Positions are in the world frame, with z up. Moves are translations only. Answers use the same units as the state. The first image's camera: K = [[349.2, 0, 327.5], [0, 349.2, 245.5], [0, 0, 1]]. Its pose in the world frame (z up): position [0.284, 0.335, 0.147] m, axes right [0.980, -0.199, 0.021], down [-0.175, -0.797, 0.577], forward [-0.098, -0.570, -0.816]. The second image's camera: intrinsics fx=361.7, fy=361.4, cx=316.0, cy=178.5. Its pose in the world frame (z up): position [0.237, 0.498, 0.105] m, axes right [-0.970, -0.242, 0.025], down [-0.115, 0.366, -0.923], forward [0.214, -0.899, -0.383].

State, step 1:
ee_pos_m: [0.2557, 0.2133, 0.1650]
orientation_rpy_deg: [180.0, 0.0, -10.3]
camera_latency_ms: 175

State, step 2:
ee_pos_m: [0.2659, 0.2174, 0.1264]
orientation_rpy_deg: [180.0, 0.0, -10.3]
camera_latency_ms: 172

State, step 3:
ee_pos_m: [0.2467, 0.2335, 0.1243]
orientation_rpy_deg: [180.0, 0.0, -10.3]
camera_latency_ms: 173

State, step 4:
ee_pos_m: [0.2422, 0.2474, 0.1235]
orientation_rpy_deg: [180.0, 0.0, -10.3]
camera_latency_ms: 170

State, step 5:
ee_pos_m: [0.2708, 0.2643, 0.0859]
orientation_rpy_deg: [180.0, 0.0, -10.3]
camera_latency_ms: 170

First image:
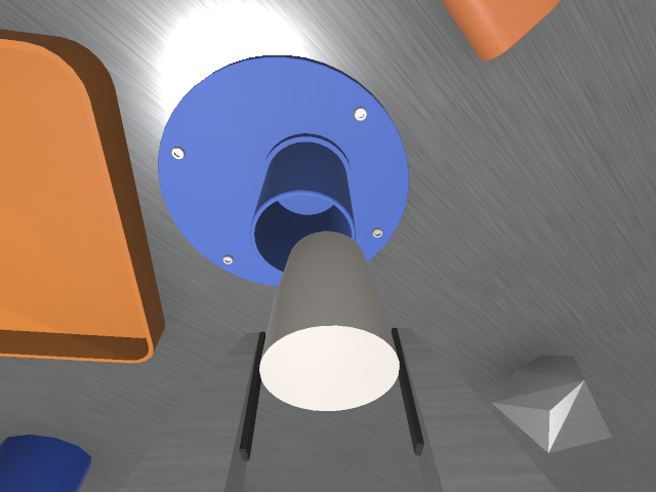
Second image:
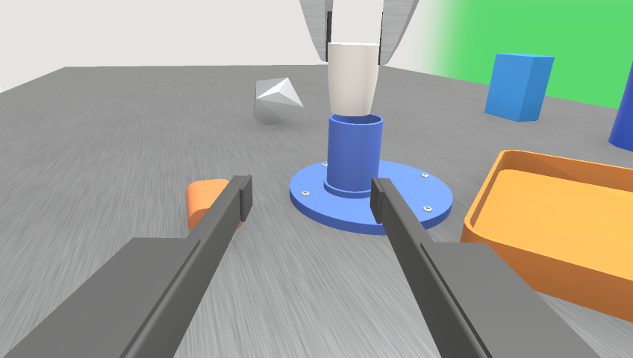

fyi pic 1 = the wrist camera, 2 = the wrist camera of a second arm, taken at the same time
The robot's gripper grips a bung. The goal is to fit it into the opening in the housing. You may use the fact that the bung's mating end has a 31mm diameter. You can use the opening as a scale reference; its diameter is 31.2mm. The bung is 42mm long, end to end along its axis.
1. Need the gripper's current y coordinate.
0.2643

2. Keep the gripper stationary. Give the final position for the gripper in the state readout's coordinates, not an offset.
[0.2708, 0.2643, 0.0859]

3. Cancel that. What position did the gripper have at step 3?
[0.2467, 0.2335, 0.1243]
